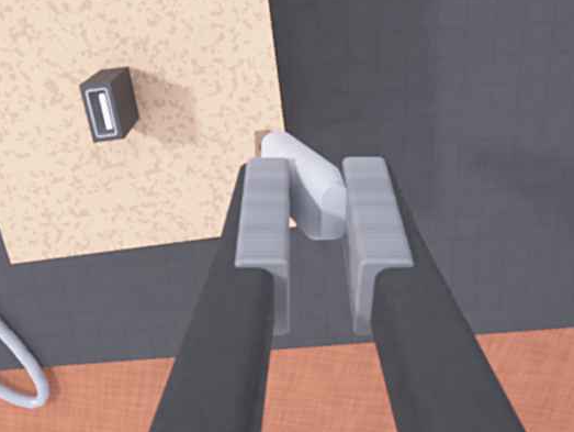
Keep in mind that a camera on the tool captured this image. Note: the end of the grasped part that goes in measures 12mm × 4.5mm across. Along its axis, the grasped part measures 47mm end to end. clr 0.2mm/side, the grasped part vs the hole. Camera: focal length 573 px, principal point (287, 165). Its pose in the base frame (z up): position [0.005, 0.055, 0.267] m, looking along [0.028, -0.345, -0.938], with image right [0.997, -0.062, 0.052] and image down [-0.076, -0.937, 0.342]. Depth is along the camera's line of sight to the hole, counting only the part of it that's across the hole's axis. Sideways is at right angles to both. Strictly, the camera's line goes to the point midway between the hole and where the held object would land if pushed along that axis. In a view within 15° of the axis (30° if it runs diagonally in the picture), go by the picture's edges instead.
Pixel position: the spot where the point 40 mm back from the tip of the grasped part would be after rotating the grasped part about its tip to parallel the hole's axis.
(264, 210)
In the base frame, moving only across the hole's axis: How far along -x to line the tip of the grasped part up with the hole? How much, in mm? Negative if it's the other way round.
42
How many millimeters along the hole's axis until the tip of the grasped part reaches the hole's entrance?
1 mm
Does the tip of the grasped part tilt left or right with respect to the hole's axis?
Left
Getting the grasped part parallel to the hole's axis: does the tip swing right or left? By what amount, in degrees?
Right, 15°
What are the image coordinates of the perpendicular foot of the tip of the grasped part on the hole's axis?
(100, 113)
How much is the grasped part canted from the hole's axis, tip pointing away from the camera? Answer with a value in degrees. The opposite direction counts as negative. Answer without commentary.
9
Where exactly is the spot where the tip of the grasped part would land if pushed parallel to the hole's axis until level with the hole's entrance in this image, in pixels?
(262, 149)
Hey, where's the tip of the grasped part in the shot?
(262, 150)
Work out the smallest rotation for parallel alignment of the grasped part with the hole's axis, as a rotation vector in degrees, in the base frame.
[0, -18, 0]
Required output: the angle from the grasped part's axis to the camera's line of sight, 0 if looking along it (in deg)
25°
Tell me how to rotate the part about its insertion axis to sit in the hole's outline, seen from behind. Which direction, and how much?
Counterclockwise, 6 degrees
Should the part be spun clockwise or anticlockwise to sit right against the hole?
anticlockwise
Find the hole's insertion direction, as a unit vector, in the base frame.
[0.00, 0.00, -1.00]
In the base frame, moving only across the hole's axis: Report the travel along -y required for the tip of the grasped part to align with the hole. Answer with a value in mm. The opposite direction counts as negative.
-14
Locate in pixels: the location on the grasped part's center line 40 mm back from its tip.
(320, 200)
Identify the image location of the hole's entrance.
(101, 113)
